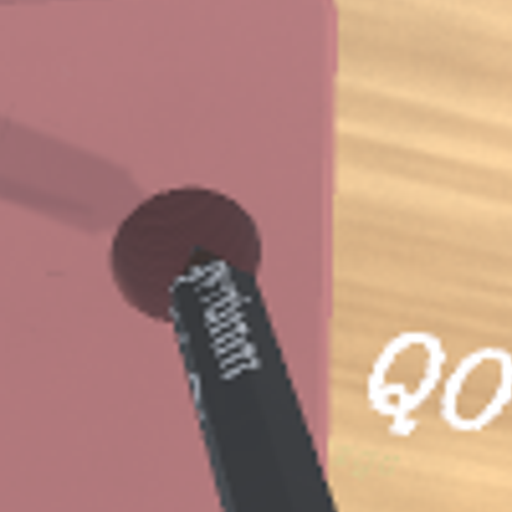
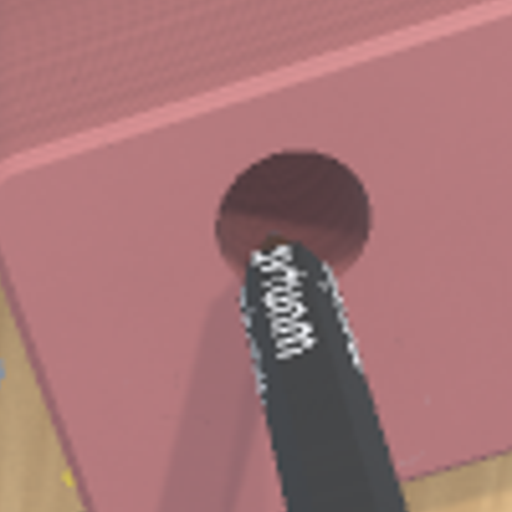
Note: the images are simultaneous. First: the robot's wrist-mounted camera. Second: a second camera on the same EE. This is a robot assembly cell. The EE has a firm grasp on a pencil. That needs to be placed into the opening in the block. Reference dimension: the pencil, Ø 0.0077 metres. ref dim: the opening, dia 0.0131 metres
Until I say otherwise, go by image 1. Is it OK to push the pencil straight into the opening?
Yes. It's lined up and straight, so slide it straight in.
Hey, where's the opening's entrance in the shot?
[185, 256]
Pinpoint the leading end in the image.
[197, 248]
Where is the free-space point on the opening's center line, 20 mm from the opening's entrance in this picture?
[218, 369]
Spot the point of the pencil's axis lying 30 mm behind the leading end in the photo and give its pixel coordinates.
[253, 430]
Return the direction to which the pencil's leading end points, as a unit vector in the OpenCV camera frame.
[0.00, -0.48, 0.88]
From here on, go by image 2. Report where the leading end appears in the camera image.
[272, 236]
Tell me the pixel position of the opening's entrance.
[293, 224]
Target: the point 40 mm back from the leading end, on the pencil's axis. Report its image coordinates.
[337, 477]
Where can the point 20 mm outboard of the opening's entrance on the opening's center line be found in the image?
[323, 330]
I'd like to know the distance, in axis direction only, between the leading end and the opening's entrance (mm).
3 mm
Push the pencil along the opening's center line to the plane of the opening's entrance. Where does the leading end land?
[269, 223]
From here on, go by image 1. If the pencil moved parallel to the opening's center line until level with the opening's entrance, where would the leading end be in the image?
[193, 235]
